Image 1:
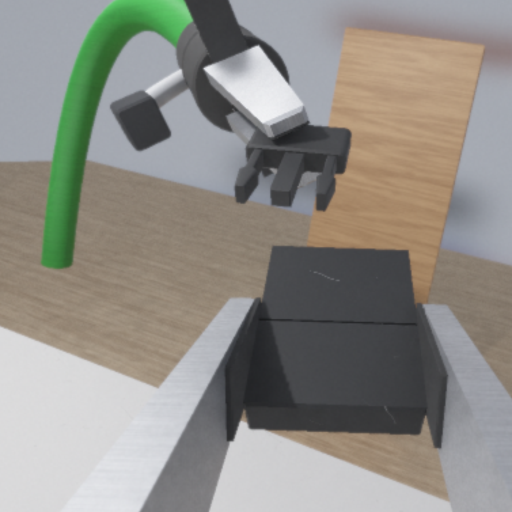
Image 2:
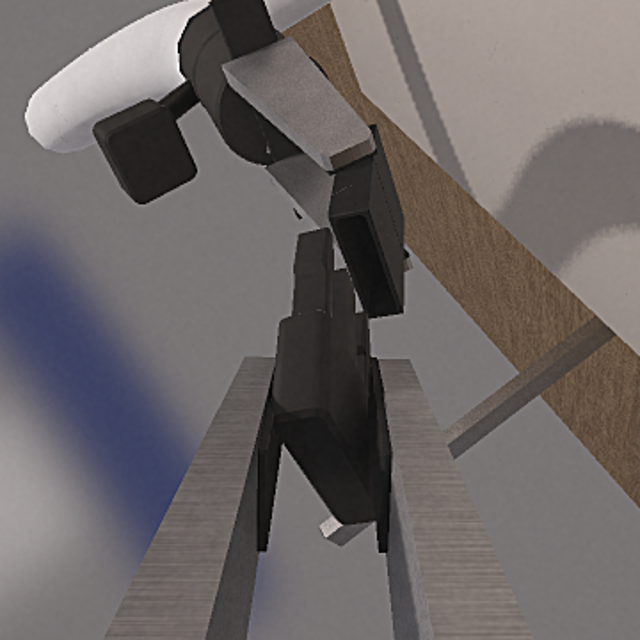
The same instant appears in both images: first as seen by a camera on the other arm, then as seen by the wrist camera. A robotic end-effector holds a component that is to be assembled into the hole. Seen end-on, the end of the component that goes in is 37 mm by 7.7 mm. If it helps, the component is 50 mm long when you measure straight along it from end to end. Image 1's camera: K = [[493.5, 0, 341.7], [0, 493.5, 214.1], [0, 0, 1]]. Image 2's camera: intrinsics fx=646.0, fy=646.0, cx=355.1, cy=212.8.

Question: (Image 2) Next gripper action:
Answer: Tilt the component's tail end 5.1° left and 4.2° to the near side, pivoting on its leading end. Move the component 8.2 mm right and 20.6 mm to the far side. Then push it straight in.
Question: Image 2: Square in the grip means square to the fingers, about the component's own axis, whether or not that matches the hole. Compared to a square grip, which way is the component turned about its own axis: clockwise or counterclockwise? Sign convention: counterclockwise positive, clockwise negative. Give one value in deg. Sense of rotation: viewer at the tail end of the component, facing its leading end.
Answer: +18.9
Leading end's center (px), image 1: (280, 198)
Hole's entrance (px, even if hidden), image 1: (340, 260)
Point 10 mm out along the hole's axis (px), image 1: (340, 239)
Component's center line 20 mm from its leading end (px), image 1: (291, 169)
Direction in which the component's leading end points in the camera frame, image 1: [-0.12, 0.59, -0.80]
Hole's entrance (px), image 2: (367, 268)
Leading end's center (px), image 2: (335, 279)
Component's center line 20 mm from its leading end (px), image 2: (334, 345)
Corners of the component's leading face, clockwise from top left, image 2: (297, 234), (329, 226), (369, 320), (340, 325)
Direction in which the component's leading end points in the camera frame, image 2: [-0.01, -0.64, 0.77]
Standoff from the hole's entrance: 30.0 mm
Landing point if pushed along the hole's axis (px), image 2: (345, 208)
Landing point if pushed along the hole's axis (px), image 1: (269, 257)
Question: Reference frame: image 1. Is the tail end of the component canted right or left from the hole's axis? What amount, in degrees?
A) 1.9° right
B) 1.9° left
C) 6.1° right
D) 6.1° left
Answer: C
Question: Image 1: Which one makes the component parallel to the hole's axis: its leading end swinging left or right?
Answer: Right
